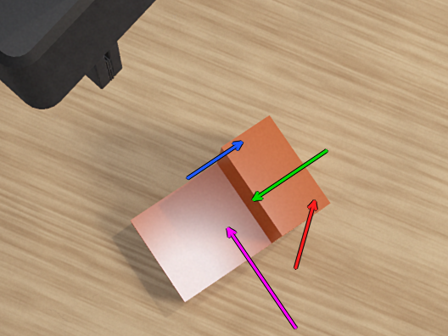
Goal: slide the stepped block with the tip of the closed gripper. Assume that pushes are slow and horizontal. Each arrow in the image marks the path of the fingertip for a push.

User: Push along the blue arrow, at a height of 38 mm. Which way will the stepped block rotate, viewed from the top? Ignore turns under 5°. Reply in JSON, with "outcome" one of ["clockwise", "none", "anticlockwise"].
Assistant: {"outcome": "clockwise"}
